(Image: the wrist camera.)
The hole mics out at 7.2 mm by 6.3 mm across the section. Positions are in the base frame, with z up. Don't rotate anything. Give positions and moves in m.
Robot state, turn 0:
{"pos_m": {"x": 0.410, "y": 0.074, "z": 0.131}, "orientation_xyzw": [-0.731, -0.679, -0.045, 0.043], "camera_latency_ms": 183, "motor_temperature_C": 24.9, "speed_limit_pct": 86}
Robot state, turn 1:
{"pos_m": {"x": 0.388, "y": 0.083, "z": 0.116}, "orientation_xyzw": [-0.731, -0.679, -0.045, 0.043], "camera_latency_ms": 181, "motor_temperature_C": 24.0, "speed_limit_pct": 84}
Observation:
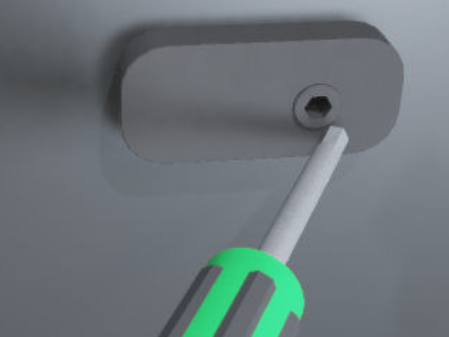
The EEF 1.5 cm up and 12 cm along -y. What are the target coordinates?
{"x": 0.388, "y": -0.037, "z": 0.131}
